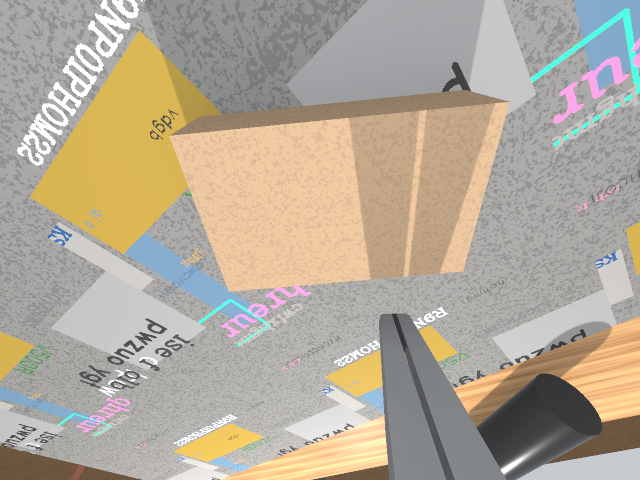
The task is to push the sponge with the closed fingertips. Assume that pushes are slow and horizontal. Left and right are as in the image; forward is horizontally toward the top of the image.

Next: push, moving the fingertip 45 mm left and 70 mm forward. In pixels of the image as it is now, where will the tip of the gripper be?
(300, 193)

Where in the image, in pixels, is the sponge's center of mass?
(338, 198)

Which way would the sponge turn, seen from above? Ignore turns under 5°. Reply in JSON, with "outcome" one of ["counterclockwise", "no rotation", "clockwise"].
{"outcome": "clockwise"}

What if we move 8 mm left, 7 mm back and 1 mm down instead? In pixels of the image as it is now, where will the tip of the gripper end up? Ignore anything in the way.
(376, 324)
